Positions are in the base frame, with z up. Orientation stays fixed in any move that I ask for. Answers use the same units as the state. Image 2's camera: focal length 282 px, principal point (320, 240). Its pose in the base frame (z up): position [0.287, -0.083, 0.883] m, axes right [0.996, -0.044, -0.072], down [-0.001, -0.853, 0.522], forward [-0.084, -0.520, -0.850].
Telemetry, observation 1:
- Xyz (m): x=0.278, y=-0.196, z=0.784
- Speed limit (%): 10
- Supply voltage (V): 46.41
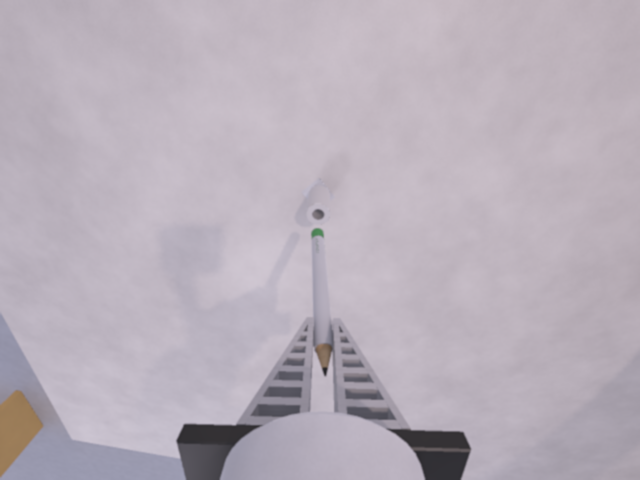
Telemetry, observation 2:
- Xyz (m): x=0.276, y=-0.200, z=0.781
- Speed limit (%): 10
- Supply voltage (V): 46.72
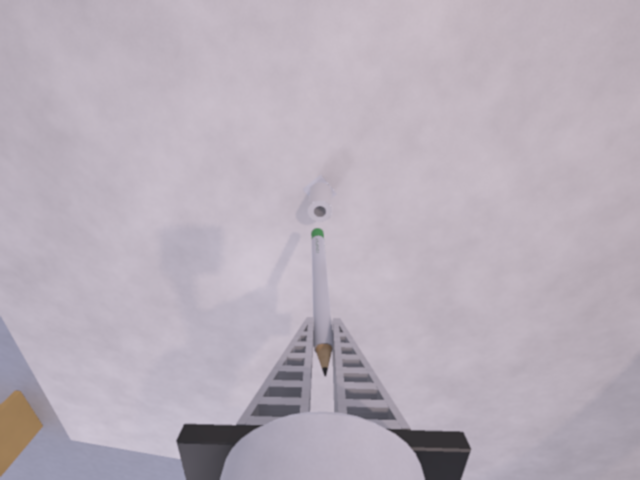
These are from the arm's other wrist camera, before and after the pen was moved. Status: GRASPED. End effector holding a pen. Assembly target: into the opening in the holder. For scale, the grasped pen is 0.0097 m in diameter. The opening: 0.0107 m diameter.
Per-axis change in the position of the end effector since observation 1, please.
x=-0.002, y=-0.004, z=-0.003

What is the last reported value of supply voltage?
46.72 V

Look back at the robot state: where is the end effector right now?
x=0.276, y=-0.200, z=0.781
